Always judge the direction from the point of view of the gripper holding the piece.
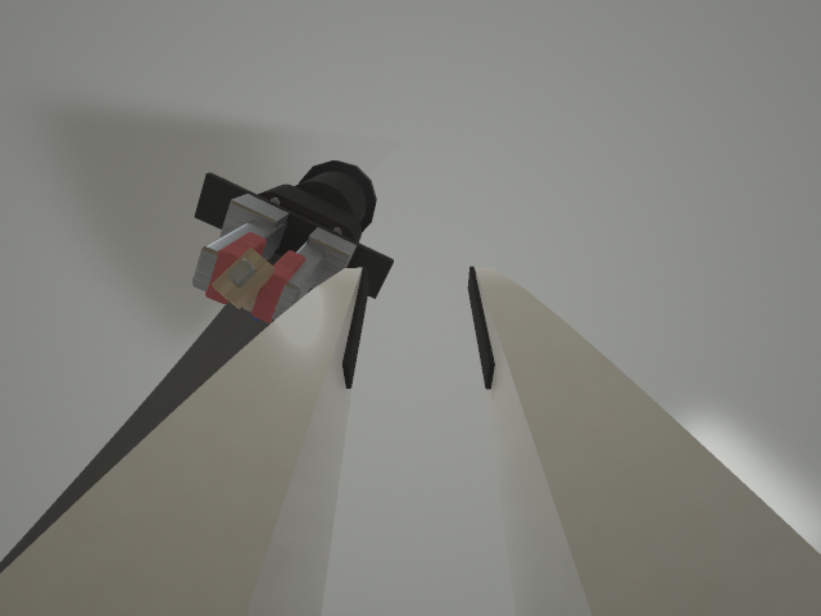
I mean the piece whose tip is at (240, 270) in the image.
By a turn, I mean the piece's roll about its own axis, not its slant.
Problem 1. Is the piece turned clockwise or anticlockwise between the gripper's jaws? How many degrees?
Anticlockwise, 18 deg
